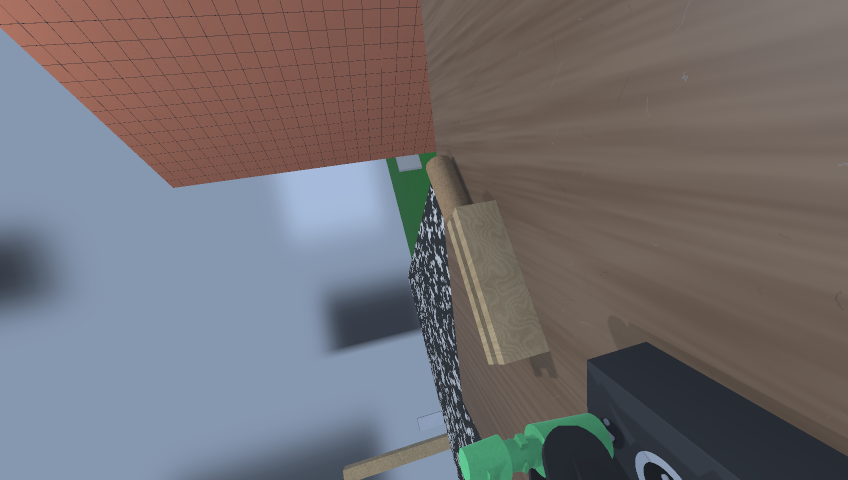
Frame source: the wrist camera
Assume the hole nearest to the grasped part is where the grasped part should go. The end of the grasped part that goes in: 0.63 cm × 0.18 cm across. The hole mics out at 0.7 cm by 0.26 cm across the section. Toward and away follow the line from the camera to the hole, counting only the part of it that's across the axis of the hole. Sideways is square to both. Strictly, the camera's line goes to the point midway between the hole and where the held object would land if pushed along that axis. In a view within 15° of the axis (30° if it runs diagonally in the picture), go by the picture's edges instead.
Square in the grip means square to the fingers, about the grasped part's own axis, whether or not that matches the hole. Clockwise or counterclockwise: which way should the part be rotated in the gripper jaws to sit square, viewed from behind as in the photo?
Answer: Clockwise
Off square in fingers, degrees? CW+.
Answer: -26°
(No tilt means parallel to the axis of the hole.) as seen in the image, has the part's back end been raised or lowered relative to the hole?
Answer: it's been raised.
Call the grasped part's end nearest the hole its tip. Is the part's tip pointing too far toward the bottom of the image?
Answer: Yes
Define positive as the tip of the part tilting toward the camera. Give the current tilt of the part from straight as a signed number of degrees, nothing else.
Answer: -7
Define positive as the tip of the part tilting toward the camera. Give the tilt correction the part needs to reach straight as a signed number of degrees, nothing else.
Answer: 7
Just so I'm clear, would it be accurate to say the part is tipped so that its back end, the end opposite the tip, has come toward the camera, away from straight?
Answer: Yes
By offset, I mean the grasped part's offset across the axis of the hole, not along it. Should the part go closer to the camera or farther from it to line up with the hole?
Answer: Farther
